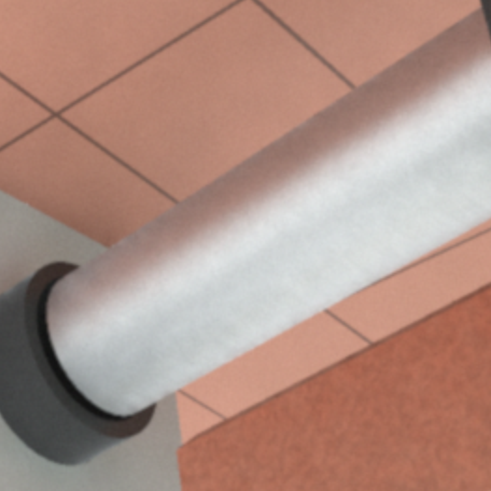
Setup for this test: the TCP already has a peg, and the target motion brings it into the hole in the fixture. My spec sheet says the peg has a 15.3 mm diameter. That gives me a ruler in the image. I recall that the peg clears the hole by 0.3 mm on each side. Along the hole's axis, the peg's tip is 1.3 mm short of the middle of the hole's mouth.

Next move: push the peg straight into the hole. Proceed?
Yes. It's lined up and straight, so guide it straight in.
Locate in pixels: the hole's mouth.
(92, 346)
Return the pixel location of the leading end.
(100, 342)
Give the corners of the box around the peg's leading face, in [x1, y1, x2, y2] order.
[47, 275, 152, 414]
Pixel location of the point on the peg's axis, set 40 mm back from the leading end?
(414, 155)
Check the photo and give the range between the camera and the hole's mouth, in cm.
13.8 cm
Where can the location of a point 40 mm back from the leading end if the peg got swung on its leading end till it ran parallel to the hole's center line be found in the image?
(413, 153)
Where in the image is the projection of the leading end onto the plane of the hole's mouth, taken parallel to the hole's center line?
(92, 347)
